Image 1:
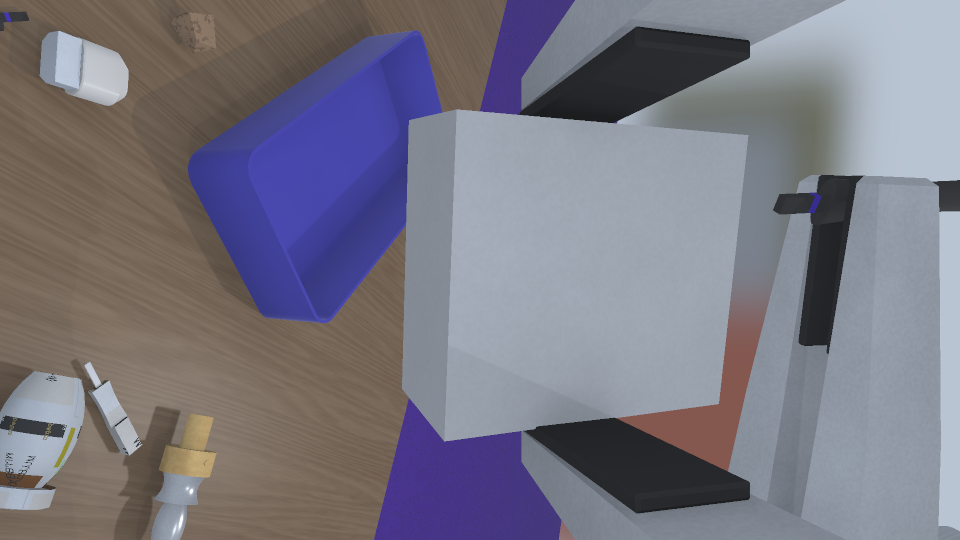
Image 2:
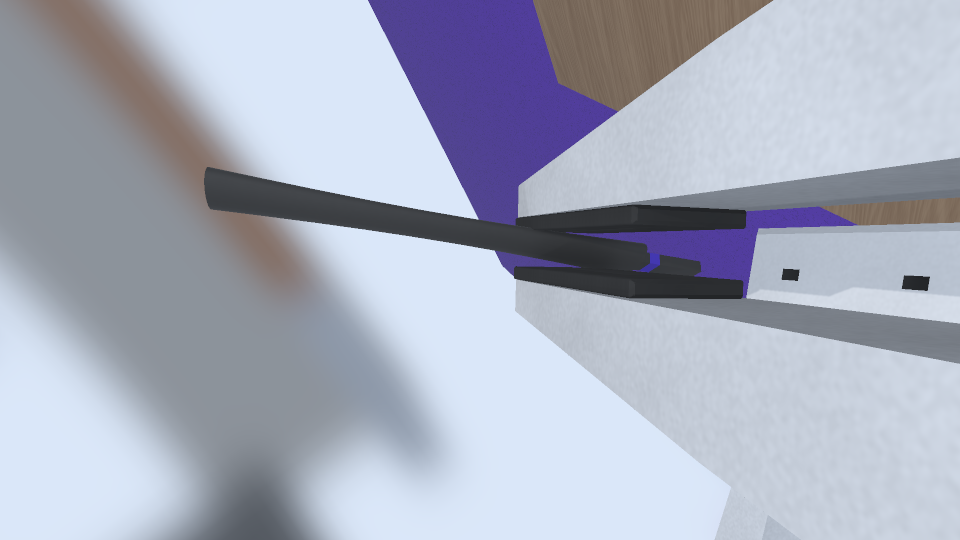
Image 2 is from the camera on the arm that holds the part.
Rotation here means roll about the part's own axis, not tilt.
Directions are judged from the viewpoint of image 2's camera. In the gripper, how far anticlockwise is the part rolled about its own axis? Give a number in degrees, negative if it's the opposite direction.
22
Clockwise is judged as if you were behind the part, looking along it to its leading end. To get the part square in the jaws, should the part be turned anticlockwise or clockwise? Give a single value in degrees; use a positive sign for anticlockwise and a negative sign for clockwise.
-22
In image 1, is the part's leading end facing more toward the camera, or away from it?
Toward
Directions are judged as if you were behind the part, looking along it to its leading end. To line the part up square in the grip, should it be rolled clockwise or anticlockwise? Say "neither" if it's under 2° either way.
Clockwise
